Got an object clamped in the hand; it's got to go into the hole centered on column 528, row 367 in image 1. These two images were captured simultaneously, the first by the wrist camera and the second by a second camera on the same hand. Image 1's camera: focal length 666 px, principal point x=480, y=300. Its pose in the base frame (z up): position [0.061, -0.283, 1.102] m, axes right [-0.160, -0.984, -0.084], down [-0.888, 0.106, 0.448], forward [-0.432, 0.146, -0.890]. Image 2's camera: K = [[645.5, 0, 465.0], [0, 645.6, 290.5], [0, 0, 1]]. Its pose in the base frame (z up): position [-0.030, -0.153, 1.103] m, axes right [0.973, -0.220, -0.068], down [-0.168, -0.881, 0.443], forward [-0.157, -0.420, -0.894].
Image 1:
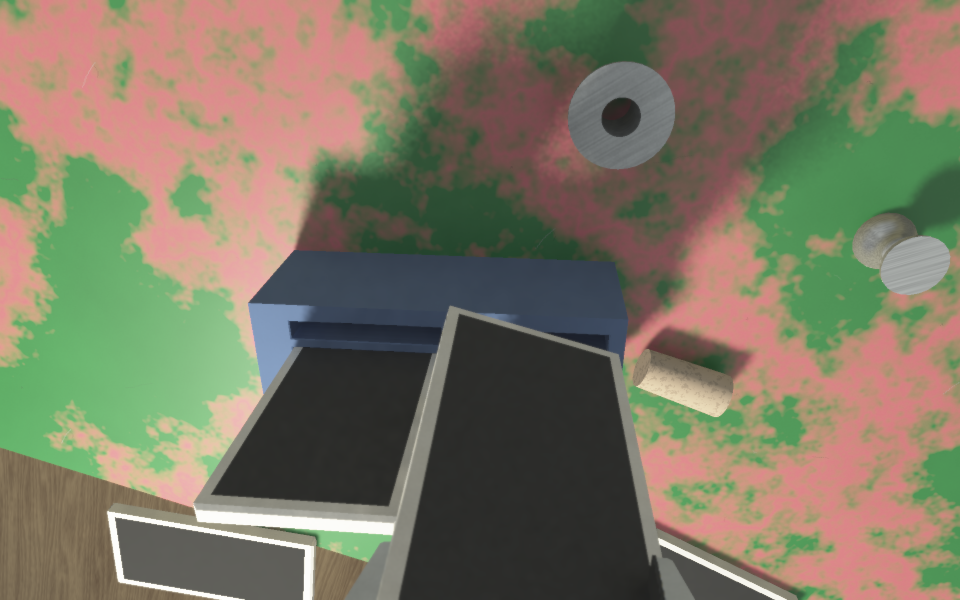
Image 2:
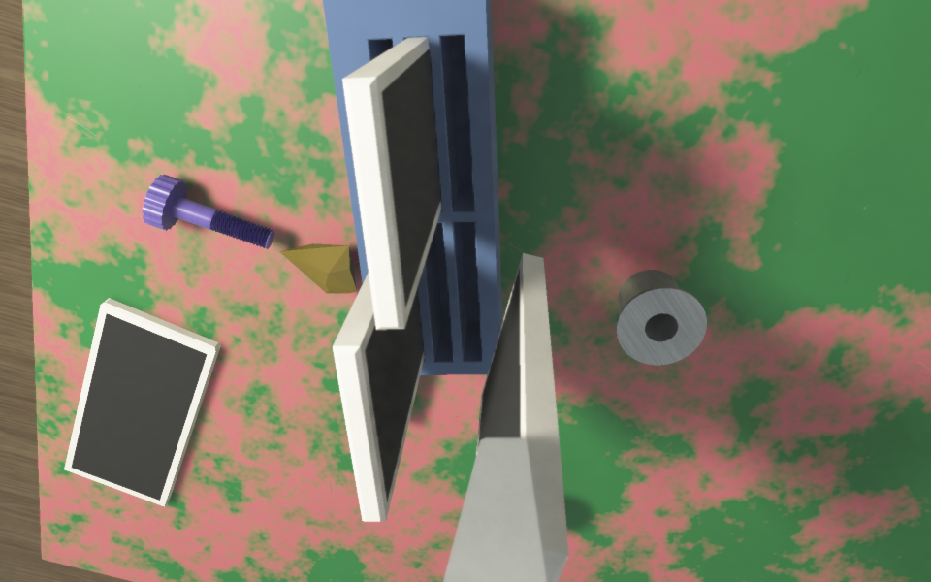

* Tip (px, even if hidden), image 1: x=531, y=336
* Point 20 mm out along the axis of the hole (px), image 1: x=527, y=395
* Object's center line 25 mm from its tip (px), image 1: x=531, y=377
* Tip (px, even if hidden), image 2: x=510, y=329
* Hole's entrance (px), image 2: x=438, y=296
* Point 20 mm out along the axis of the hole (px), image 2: x=432, y=320
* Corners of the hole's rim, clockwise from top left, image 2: x=421, y=223, x=442, y=223, x=453, y=361, x=434, y=362
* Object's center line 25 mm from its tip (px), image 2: x=509, y=368
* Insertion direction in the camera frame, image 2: [0.07, -0.44, 0.89]
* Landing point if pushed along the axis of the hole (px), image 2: x=510, y=296
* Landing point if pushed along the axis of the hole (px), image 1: x=532, y=303
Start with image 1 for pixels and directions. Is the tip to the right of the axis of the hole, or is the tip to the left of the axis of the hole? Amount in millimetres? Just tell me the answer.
1.0 mm right
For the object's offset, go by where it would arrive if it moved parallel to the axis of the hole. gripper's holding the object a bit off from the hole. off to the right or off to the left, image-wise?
to the right
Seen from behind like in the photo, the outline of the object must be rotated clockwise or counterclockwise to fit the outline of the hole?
counterclockwise
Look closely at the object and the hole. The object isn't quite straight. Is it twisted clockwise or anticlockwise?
clockwise
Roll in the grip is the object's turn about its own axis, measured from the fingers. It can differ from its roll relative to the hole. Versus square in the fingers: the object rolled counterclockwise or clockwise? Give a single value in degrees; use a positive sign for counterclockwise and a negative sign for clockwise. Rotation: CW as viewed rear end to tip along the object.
-16
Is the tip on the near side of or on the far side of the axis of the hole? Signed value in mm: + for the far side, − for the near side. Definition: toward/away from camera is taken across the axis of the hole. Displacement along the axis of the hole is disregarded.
-28.7
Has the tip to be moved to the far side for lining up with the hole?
Yes
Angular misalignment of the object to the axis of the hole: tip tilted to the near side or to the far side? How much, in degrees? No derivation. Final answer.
0°
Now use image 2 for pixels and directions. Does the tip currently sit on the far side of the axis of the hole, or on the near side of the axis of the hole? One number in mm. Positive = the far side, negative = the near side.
-3.9
